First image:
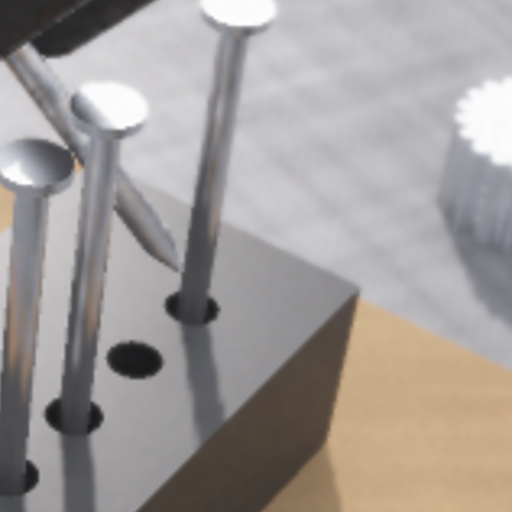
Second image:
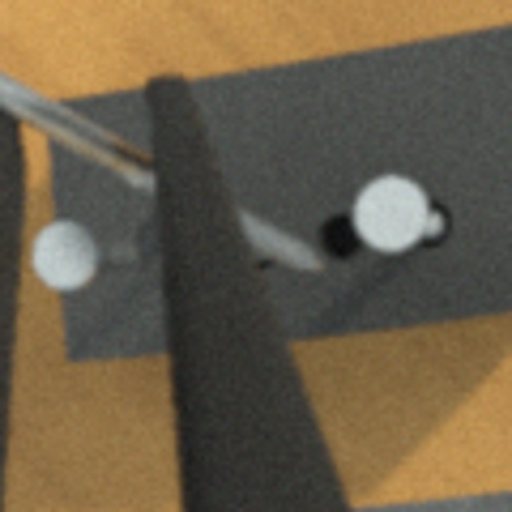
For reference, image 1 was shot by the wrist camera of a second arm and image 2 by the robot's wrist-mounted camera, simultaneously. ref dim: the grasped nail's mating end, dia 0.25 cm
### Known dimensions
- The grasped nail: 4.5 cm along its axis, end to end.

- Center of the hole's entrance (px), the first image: [134, 359]
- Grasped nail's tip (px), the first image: [180, 271]
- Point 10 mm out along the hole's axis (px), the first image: [147, 265]
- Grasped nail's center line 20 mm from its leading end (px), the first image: [57, 105]
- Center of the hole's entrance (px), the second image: [341, 237]
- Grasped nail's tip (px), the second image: [323, 268]
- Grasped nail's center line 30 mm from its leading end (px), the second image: [87, 139]
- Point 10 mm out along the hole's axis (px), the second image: [323, 235]
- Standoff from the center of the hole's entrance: 11.1 mm
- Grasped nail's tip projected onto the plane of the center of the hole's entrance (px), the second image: [343, 267]
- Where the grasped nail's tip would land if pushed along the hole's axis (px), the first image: [164, 377]
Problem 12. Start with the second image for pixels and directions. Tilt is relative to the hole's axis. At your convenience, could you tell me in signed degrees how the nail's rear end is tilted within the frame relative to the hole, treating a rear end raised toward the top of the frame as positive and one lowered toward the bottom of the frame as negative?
+19.7°
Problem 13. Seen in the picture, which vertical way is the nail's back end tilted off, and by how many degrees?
Up, 19.7°
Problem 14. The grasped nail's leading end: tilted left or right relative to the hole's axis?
Right
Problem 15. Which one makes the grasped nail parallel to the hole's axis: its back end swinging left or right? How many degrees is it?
Right, 26.6°
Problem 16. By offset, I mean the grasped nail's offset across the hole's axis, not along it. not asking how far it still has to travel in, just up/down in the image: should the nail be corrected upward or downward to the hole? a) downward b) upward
b
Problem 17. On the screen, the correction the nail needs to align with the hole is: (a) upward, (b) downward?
(a) upward
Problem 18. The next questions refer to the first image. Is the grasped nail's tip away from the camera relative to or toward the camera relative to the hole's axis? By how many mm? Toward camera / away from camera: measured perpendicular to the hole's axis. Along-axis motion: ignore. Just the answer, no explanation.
Toward, 1.6 mm
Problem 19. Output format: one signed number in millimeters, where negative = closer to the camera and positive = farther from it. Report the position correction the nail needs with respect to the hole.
1.6
